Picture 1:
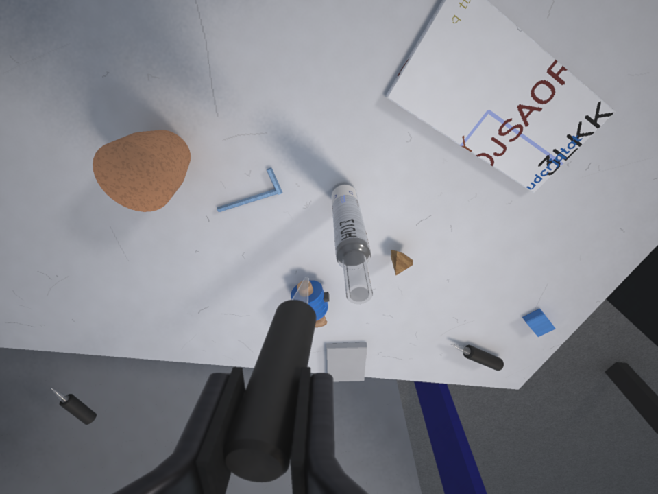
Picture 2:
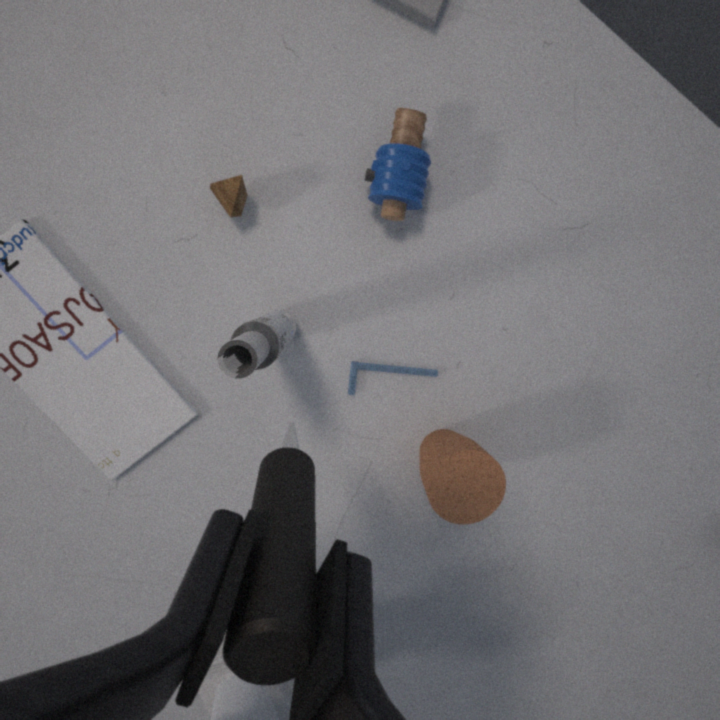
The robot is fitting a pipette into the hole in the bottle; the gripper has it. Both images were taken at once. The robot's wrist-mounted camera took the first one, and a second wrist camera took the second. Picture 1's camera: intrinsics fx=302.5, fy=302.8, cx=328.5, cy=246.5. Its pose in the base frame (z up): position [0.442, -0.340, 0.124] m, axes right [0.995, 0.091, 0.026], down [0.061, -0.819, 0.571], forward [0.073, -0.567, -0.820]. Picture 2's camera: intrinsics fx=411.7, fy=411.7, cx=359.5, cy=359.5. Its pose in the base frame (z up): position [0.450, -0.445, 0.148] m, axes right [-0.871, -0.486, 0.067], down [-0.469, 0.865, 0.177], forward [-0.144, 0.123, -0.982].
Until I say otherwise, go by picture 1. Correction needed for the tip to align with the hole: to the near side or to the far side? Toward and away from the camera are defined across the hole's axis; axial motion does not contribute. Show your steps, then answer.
Picture 1: tip at [306, 278], hole at [359, 294]
Picture 2: tip at [291, 423], hole at [237, 359]
Let g be the gap along the axis, d the offset away from picture 1's camera, and s the offset to the right in picture 1
s ≈ -18.6 mm
In picture 1 it looks -8.1 mm out along the axis: 0.7 g + 0.71 d + 0.08 s = -8.1
In picture 2 it looks 0.1 mm out along the axis: 0.28 g - 0.82 d + 0.51 s = 0.1
Solving: g = 1.8 mm, d = -11.1 mm
Answer: Far side
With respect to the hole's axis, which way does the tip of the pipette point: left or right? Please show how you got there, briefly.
Tip at [306, 278]
50 mm back along its center line: [269, 411]
If it were straight, that would be at [298, 432]
The difference has a component of 24.8 px left
At about 4.83 px/mm, that's 24.8 / 4.83 = 5.1 mm
Its tail end leans asin(5.1 / 50) = 6° that way, so its tip points right
Answer: Right
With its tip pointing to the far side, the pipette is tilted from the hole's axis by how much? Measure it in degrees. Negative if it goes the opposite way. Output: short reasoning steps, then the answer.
Tip at [306, 278]
50 mm back along its center line: [269, 411]
If it were straight, that would be at [298, 432]
The difference has a component of 18.6 px to the near side
At about 2.45 px/mm, that's 18.6 / 2.45 = 7.6 mm
Its tail end leans asin(7.6 / 50) = 9° that way, so its tip points to the far side
Answer: 9
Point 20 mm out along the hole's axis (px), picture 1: [366, 338]
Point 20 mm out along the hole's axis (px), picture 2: [216, 376]
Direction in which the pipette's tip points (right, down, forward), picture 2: [-0.11, -0.35, 0.93]
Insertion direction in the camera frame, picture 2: [-0.07, -0.18, 0.98]
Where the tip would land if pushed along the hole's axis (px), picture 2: [292, 421]
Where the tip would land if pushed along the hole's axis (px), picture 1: [306, 274]
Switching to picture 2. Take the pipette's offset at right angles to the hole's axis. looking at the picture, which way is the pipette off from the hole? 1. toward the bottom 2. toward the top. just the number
1
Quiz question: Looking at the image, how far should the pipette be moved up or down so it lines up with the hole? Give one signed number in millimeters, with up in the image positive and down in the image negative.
+16.9 mm
